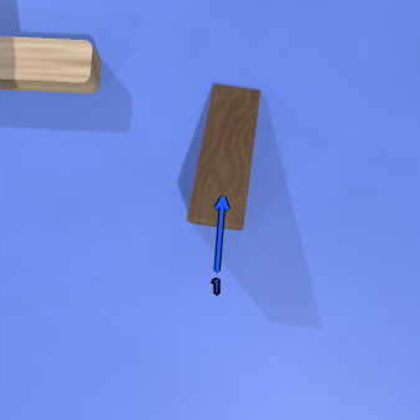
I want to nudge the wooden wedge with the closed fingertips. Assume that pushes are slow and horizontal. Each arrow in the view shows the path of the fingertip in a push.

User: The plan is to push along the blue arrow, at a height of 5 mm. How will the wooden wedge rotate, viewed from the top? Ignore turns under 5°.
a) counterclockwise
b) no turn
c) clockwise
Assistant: b
